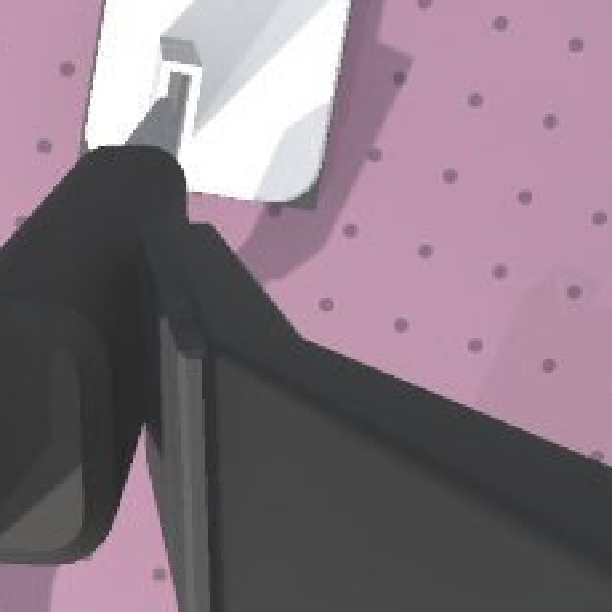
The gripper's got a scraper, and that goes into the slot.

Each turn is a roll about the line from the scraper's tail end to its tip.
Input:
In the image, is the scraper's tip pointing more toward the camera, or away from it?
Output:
Away
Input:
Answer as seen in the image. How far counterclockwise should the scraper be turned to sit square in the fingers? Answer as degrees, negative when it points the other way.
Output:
0.2
